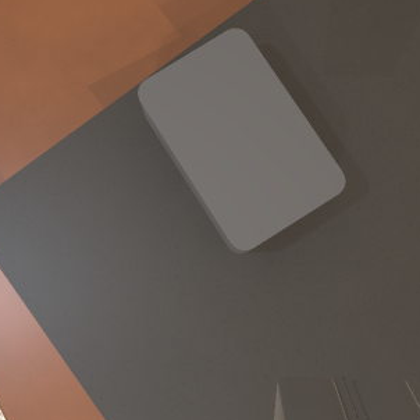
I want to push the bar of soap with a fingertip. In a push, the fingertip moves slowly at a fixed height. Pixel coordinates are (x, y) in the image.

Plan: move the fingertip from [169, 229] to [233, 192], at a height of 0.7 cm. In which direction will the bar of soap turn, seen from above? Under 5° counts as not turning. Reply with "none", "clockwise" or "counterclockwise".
counterclockwise
